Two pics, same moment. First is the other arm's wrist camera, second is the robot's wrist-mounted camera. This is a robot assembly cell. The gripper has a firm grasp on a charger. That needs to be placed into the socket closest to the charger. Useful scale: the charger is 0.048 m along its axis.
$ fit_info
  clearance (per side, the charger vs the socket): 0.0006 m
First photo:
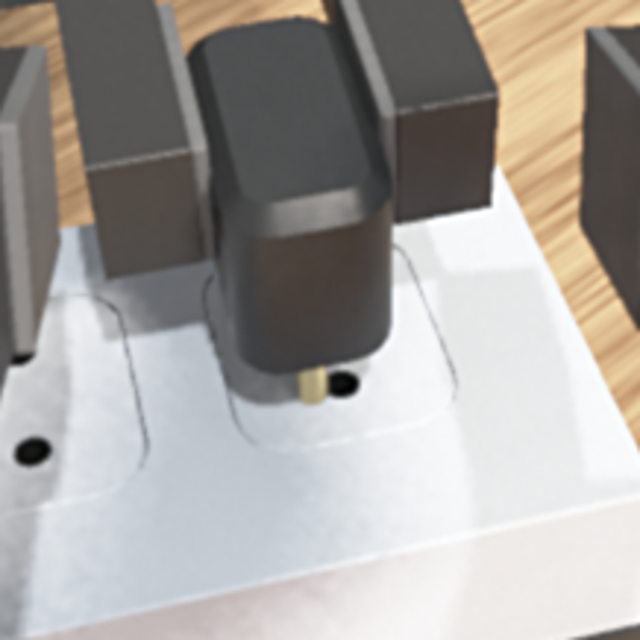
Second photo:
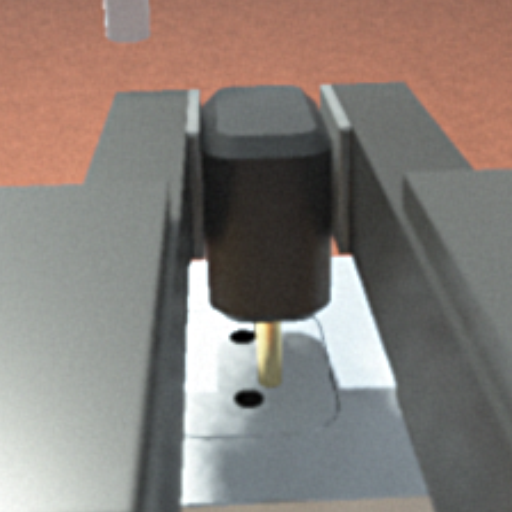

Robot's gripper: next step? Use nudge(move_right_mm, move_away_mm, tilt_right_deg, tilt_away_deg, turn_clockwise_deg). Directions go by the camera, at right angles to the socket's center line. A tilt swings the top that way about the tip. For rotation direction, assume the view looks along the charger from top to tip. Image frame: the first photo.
nudge(3.8, 1.7, -1, 6, -1)

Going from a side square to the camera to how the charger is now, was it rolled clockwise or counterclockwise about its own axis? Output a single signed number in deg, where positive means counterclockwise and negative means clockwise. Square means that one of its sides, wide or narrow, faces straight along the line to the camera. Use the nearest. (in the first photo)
9
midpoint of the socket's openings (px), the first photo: [325, 336]
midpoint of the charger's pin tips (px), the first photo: [298, 341]
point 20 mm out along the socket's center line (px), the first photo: [316, 236]
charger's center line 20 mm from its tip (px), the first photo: [293, 251]
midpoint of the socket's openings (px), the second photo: [245, 366]
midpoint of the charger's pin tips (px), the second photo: [267, 355]
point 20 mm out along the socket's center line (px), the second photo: [244, 273]
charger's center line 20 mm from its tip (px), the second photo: [265, 257]
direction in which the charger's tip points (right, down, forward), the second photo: [0.03, 0.94, 0.34]
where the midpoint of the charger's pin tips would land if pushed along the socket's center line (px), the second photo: [267, 361]
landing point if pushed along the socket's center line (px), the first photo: [299, 347]

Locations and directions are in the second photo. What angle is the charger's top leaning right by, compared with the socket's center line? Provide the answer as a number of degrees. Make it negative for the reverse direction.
-1
